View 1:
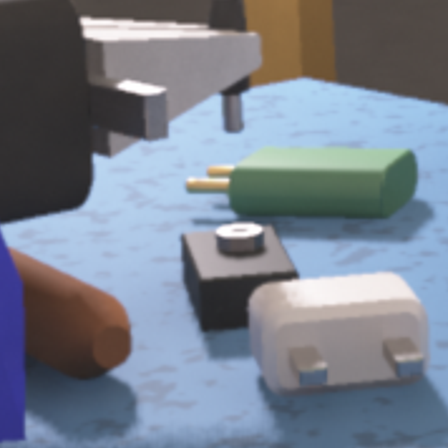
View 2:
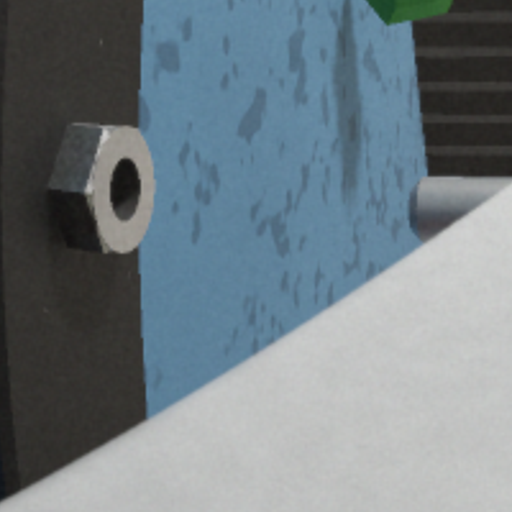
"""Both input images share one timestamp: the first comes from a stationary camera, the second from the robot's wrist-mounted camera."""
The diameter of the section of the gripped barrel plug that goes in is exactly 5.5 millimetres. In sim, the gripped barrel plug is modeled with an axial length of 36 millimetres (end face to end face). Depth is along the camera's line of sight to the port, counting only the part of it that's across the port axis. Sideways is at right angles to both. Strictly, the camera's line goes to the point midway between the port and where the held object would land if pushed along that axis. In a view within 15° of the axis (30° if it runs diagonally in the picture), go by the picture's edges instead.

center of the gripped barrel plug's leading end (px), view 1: [233, 132]
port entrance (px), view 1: [239, 230]
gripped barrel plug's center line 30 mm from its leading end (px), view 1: [227, 18]
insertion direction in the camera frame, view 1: [0.05, 0.98, 0.19]
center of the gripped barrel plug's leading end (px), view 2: [413, 209]
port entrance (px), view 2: [125, 189]
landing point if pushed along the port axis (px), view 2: [124, 189]
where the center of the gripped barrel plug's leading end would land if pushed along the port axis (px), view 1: [239, 230]
